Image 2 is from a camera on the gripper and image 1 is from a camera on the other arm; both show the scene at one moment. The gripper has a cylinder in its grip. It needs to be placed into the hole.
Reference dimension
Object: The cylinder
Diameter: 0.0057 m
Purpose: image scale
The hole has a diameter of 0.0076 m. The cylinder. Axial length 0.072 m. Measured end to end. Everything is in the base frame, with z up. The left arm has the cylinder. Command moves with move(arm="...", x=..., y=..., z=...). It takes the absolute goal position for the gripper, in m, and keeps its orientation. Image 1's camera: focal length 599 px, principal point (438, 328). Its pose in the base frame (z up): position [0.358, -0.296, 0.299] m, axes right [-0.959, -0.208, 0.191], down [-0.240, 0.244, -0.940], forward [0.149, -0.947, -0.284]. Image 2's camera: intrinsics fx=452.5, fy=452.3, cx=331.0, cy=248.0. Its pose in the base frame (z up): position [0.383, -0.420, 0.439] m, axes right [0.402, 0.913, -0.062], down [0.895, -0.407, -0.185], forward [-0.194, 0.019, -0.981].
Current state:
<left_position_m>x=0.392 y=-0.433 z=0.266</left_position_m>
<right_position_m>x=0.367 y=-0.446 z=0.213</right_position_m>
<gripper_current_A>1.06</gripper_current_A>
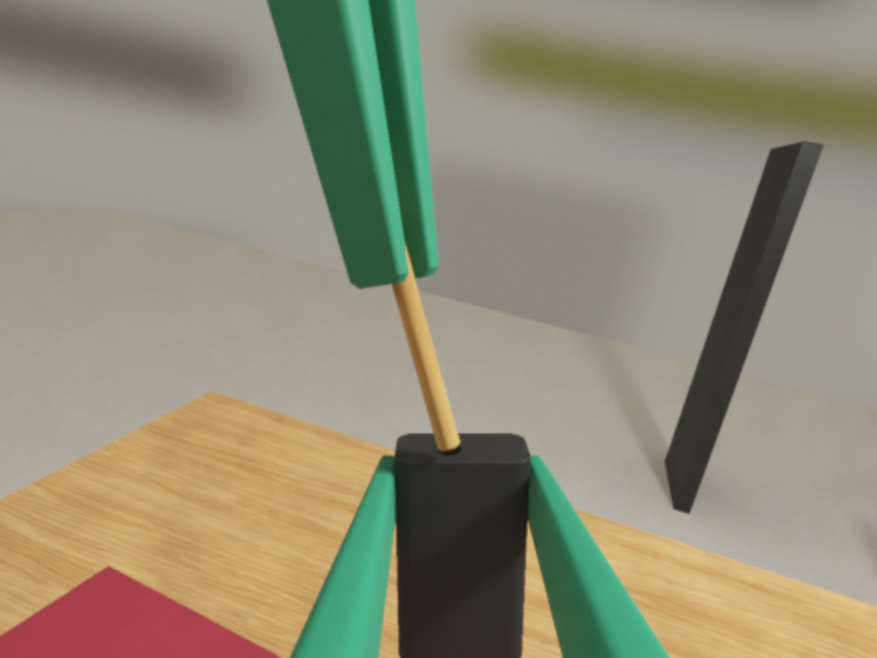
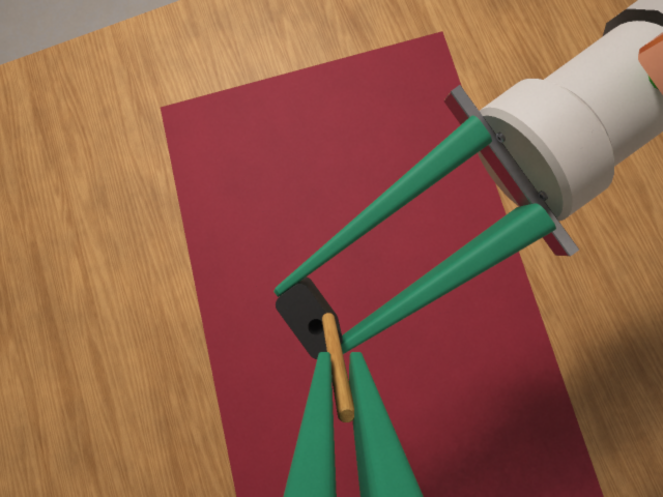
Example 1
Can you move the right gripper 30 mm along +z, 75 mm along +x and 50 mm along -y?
move(arm="right", x=0.442, y=-0.496, z=0.243)
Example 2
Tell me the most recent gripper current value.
1.06 A
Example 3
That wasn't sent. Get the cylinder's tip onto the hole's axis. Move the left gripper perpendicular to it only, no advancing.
move(arm="left", x=0.394, y=-0.440, z=0.266)
